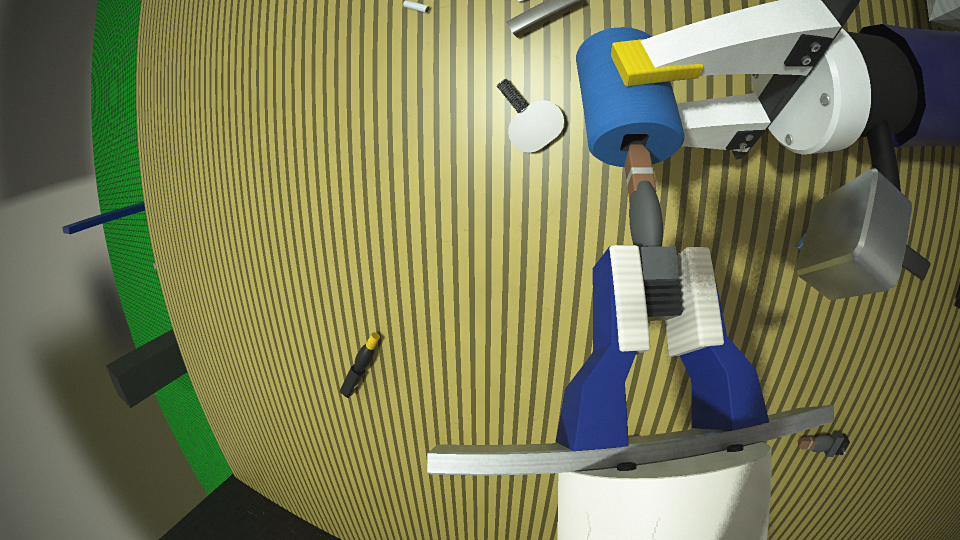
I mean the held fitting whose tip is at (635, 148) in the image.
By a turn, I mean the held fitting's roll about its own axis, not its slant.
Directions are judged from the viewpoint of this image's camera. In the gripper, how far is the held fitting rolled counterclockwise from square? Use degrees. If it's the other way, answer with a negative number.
11

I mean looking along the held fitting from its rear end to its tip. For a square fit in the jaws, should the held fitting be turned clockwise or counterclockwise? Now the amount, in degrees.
11° clockwise

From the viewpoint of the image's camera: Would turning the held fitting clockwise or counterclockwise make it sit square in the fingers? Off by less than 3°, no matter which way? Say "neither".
clockwise
